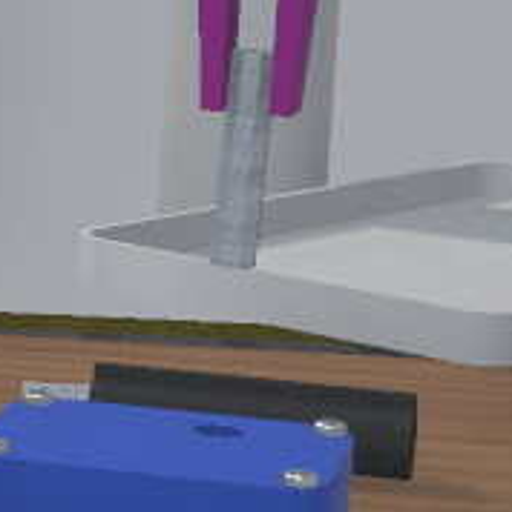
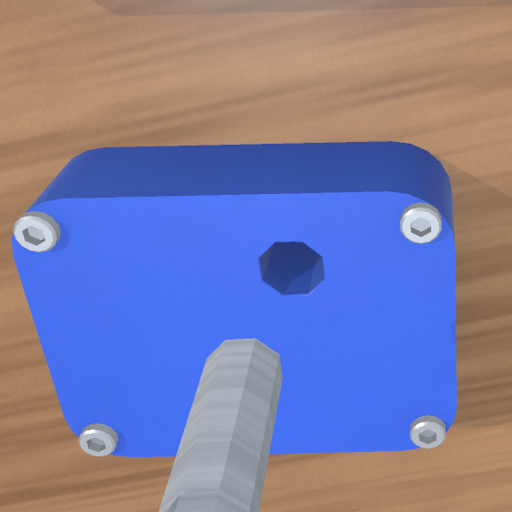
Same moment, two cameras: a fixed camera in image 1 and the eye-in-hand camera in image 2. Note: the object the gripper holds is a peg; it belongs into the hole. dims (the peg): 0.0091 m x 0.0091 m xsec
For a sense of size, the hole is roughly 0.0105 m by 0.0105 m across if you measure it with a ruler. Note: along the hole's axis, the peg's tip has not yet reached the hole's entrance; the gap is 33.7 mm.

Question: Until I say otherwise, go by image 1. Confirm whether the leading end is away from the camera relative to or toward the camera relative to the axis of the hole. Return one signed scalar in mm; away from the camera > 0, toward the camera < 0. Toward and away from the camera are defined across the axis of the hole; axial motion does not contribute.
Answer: 7
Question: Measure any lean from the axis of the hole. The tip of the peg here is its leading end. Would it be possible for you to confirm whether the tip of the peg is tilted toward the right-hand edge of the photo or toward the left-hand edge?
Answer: It is tilted toward the left-hand edge.
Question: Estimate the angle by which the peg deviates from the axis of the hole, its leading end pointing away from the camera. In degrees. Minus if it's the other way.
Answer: -2
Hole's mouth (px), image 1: (219, 430)
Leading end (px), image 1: (232, 265)
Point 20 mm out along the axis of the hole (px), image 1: (224, 336)
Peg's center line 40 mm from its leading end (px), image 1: (253, 74)
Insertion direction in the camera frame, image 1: [-0.04, 0.99, 0.15]
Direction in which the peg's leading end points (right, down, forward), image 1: [-0.09, 0.99, 0.13]
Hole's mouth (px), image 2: (292, 269)
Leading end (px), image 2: (245, 368)
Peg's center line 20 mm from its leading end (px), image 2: (216, 486)
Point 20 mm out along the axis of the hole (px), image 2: (272, 344)
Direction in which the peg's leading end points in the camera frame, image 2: [-0.06, -0.46, 0.89]
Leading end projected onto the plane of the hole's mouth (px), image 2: (284, 232)
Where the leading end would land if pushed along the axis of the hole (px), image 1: (222, 422)
